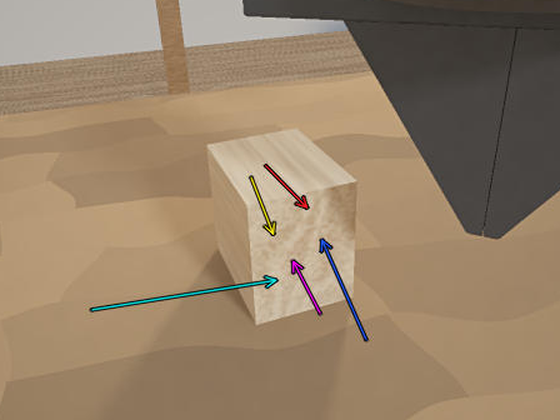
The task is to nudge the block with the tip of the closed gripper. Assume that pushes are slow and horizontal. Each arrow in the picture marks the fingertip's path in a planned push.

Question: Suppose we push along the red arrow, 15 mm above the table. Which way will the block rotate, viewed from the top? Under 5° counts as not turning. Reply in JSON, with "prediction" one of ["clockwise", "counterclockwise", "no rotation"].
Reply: {"prediction": "clockwise"}
